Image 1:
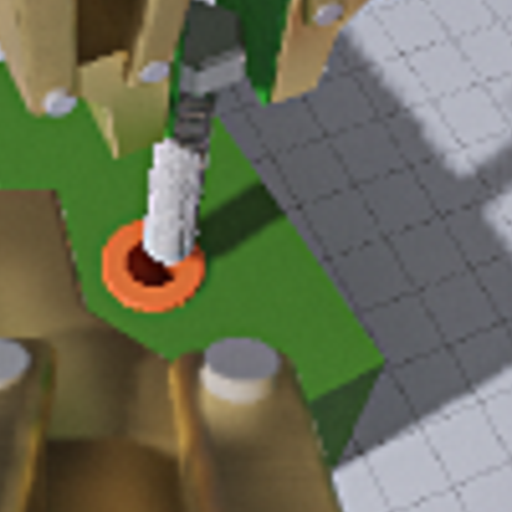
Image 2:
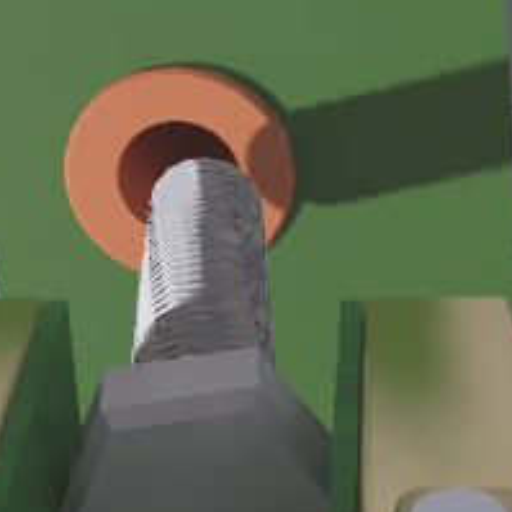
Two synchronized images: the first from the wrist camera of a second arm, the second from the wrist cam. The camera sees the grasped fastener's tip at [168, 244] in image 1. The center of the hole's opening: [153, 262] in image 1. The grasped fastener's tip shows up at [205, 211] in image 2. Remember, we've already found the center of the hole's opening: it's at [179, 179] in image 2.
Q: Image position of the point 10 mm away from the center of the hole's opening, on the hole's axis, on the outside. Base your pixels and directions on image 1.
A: [156, 237]
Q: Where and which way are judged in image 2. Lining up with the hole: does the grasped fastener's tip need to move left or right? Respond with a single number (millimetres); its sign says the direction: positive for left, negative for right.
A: 2.8
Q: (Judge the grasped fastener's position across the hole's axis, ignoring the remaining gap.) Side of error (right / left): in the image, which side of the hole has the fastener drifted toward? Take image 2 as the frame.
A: Right
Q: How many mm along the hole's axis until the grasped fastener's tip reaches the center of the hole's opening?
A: 6.2 mm
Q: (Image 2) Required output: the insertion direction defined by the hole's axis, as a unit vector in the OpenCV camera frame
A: [-0.02, -0.50, 0.87]
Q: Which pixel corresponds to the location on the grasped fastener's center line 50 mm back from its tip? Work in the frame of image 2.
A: [202, 465]
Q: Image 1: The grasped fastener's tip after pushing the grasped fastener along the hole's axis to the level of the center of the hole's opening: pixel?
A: [166, 259]
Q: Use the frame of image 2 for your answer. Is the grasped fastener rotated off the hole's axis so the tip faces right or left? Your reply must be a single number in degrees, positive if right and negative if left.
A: -2.5
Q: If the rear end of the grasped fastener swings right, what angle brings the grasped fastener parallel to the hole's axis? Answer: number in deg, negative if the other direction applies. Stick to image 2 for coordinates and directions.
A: -2.5
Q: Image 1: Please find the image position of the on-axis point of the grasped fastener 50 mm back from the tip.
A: [192, 63]
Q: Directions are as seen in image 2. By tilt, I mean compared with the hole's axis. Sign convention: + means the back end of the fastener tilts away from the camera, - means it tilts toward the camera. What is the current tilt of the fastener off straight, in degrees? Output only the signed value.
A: -6.9
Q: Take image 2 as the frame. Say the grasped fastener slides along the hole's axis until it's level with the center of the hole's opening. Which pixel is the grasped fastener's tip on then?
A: [210, 182]
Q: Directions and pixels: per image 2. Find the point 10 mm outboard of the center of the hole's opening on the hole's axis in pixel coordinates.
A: [169, 226]
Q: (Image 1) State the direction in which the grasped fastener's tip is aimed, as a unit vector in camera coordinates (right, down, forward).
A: [-0.02, 0.60, 0.80]
